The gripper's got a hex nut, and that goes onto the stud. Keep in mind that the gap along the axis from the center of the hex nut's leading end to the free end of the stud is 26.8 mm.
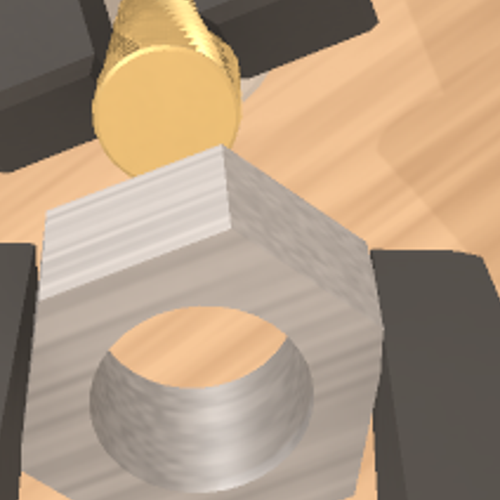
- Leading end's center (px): [195, 302]
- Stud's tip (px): [166, 117]
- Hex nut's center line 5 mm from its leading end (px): [199, 358]
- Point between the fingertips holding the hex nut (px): [203, 272]
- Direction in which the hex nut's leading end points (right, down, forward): [-0.08, -0.41, 0.91]
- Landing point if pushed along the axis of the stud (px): [200, 152]
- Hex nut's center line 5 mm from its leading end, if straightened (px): [194, 341]

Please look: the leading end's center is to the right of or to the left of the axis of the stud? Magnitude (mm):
Right, 2.4 mm

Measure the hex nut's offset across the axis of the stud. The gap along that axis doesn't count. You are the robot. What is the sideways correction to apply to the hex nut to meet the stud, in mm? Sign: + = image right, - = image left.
-2.4 mm

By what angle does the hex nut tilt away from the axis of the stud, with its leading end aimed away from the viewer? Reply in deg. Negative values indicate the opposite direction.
-10.5

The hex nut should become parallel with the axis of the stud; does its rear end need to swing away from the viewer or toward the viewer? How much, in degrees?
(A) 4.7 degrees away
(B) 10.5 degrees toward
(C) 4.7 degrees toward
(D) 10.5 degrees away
B

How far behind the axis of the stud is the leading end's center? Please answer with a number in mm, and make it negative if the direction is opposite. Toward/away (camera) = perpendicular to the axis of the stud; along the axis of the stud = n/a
2.2

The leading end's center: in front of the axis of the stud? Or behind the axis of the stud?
Behind

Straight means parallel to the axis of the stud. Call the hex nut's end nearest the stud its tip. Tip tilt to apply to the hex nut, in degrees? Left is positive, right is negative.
-3.4°

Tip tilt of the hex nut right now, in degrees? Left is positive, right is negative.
+3.4°
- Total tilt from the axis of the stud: 11.1 degrees
